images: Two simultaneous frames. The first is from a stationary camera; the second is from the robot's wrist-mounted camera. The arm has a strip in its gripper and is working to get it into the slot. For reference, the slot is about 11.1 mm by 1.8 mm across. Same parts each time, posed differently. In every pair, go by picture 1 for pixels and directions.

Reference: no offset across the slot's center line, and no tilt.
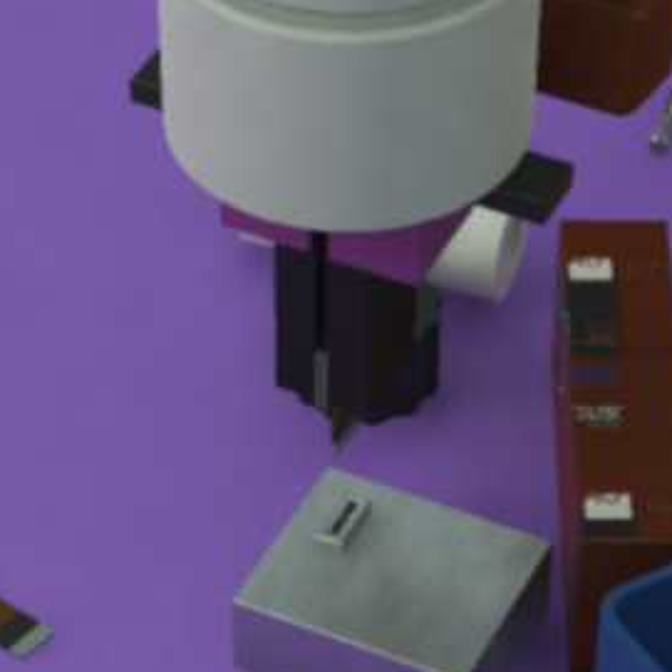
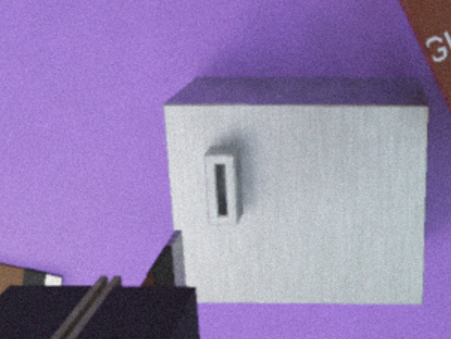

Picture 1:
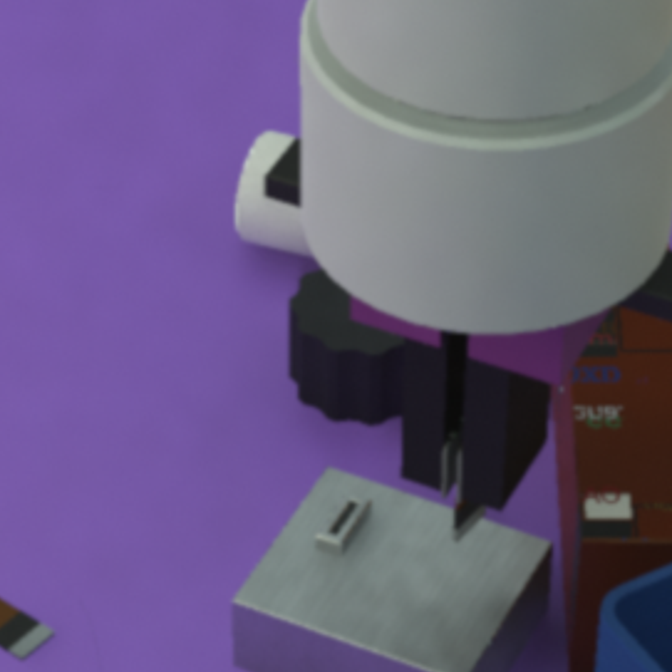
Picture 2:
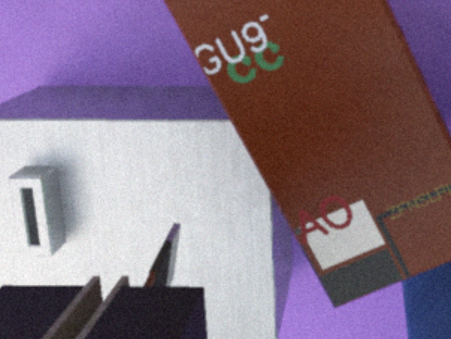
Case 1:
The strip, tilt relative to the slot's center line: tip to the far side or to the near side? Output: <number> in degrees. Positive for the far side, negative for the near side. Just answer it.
5

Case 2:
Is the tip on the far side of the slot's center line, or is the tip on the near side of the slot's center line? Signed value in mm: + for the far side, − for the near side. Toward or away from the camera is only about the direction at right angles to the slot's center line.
-11.6

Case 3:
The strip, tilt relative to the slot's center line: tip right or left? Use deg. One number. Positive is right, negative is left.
0
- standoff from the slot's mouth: 9.4 mm

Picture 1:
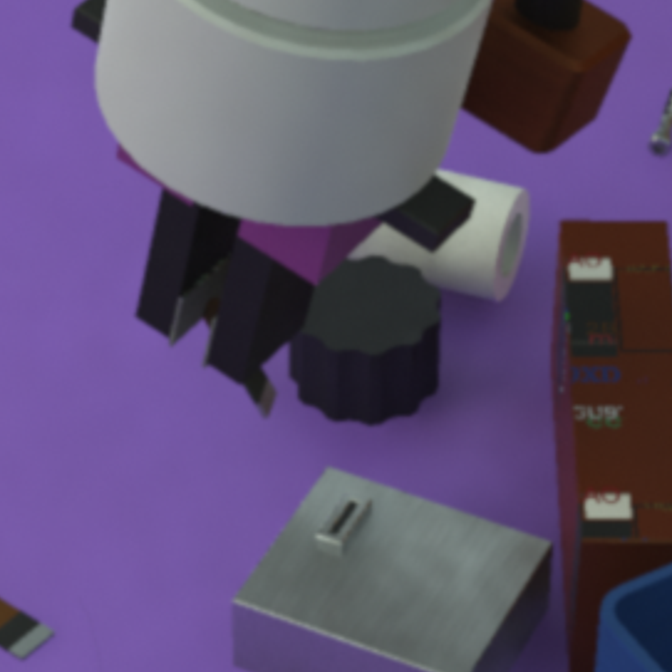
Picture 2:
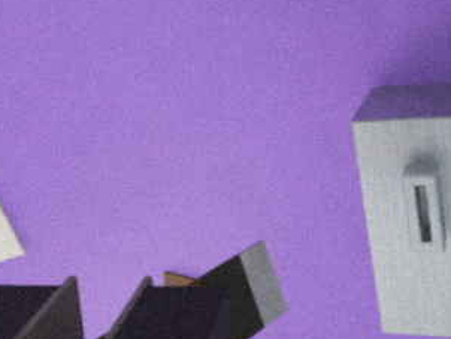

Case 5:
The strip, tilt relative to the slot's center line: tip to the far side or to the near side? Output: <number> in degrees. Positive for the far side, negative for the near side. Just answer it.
-16

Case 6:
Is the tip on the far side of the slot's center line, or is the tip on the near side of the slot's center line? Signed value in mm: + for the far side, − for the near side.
11.9

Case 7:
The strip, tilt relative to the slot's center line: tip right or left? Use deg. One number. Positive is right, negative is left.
28
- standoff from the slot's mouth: 21.3 mm
